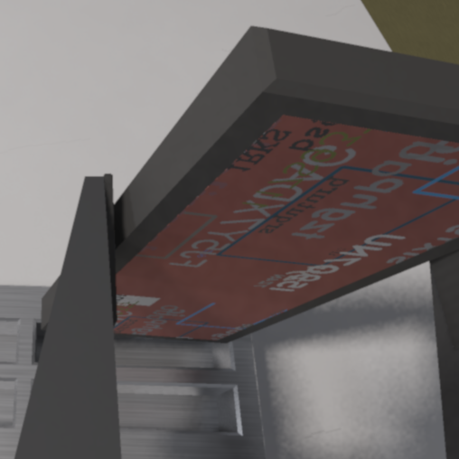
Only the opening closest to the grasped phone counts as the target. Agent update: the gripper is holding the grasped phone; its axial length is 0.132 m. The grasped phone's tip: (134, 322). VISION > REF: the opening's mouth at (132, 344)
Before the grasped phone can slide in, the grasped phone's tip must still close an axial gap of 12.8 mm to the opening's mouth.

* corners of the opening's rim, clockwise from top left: (36, 321), (228, 327), (232, 367), (34, 361)
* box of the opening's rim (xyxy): [34, 321, 232, 367]
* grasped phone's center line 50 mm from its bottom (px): (202, 277)
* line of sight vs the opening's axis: 14.4 degrees
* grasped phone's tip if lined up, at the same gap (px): (137, 336)
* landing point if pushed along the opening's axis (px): (129, 330)
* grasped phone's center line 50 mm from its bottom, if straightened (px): (162, 276)
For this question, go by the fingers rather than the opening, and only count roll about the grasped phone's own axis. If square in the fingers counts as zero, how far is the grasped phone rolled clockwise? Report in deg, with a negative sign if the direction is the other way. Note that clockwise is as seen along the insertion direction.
0.0
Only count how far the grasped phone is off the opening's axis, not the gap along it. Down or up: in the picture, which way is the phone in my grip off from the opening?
up
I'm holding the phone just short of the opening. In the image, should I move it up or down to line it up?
down
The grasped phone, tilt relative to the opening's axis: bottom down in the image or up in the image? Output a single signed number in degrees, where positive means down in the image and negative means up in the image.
+0.2
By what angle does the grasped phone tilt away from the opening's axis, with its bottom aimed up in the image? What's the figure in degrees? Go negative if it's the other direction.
-0.2
